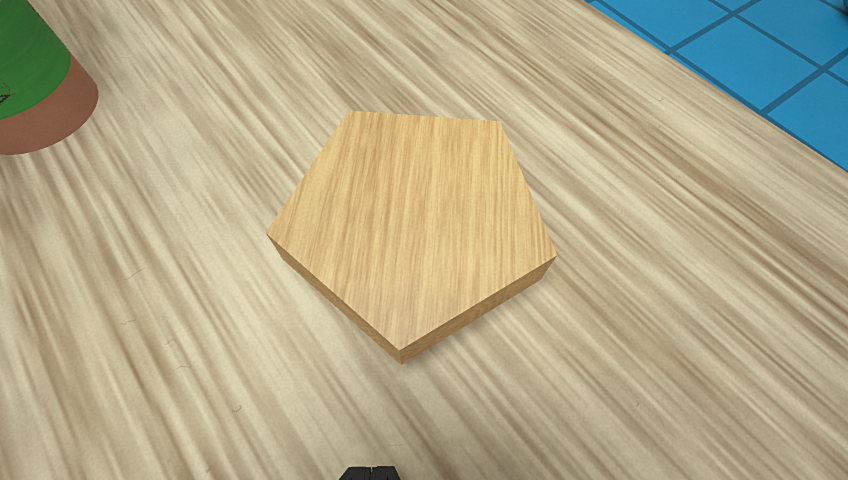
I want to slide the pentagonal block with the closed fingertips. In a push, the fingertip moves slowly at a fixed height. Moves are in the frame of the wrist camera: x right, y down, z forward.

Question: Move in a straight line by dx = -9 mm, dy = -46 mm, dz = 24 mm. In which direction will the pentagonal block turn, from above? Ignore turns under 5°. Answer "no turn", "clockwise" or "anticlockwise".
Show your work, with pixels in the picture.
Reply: The push goes from [371, 475] to [349, 266].
In the picture, it goes mostly up.
The center of mass is at [414, 219].
The push's line passes left of the center of mass.
Pushing up, left of the center of mass, turns it clockwise.
Answer: clockwise
